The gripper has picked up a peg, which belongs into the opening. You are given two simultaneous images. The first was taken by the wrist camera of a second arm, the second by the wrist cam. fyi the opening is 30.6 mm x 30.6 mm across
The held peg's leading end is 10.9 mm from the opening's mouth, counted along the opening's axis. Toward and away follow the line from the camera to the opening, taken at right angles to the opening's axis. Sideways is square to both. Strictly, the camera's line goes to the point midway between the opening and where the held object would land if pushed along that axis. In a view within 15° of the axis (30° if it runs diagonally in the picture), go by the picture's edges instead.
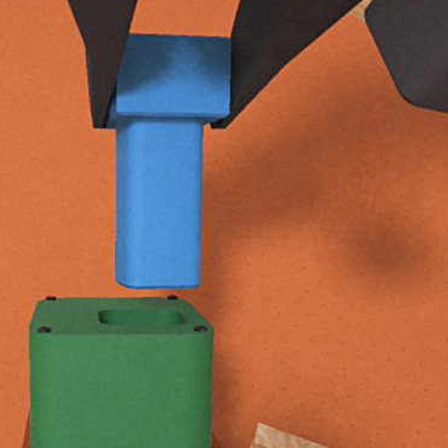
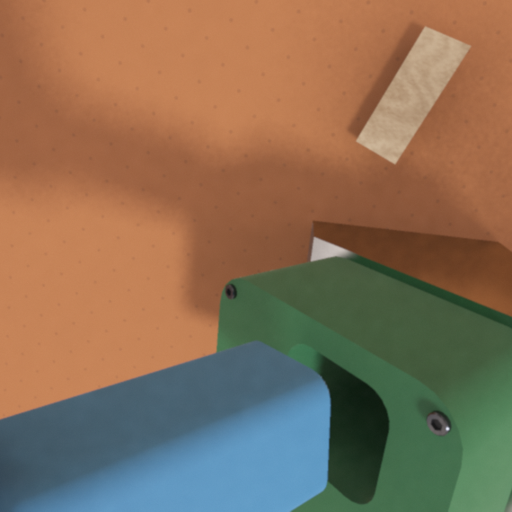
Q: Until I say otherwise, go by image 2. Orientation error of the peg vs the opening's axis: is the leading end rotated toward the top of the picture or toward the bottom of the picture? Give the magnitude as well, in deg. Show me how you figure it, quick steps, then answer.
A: Leading end at x=287, y=410
30 mm back along its center line: x=161, y=466
If it were straight, that would be at x=164, y=471
The difference has a component of 5.9 px toward the top of the picture
At about 5.99 px/mm, that's 5.9 / 5.99 = 1.0 mm
Its tail end leans asin(1.0 / 30) = 2° that way, so its leading end points toward the bottom of the picture
Answer: 2° down
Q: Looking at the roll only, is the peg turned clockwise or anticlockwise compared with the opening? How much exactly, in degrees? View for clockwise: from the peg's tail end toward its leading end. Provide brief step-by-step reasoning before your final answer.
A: Across its leading end, its midline runs from x=286, y=459 to x=288, y=358
Matched to the opening, that would run from x=281, y=455 to x=294, y=361
So it's rolled about 8° anticlockwise
Answer: 8° anticlockwise
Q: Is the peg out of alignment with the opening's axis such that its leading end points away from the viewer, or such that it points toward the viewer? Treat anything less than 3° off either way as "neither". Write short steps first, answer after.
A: If it were straight, the peg would be seen about 54° from end-on
It's seen about 55° from end-on
Its tail end leans 55 - 54 = 1° away from the viewer, so its leading end points toward the viewer
Answer: neither
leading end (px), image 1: x=156, y=285
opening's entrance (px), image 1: x=141, y=316
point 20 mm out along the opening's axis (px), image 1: x=141, y=261
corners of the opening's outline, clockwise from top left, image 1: x=97, y=309, x=177, y=308, x=190, y=324, x=99, y=325
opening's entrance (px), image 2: x=327, y=420
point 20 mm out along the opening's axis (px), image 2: x=261, y=457
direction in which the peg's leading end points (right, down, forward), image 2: [0.79, -0.12, 0.60]
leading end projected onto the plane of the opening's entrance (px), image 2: x=321, y=393
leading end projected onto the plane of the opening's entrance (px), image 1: x=156, y=315
